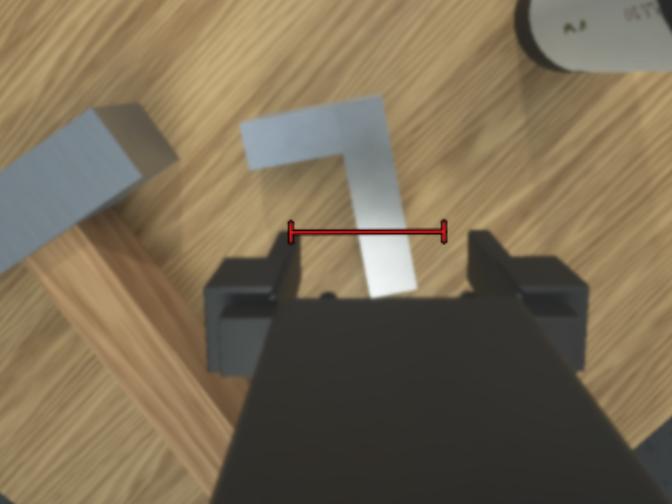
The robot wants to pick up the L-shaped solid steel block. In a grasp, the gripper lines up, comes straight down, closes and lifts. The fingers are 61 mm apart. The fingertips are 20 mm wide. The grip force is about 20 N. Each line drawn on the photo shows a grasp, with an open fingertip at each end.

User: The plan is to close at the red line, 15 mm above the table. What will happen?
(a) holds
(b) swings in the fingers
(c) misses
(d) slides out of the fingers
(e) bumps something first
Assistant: a
